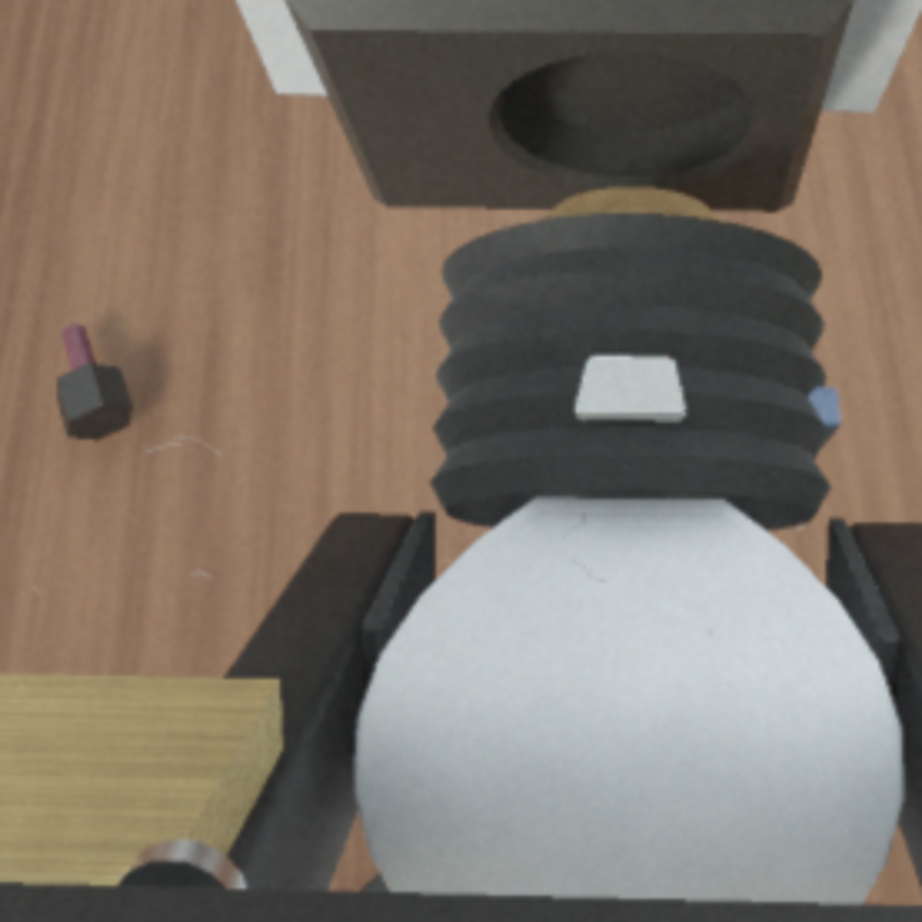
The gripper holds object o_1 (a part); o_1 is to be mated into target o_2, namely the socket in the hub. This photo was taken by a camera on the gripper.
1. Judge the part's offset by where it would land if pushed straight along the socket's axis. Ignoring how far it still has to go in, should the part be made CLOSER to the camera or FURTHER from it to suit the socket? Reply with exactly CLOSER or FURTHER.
CLOSER

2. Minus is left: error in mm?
0.7 mm

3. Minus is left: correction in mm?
-0.7 mm

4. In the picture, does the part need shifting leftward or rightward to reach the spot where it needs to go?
It needs shifting leftward.

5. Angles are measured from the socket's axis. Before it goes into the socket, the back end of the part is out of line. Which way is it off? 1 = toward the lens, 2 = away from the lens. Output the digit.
2

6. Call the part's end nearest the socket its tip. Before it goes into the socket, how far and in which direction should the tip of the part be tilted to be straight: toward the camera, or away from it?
3° away from the camera
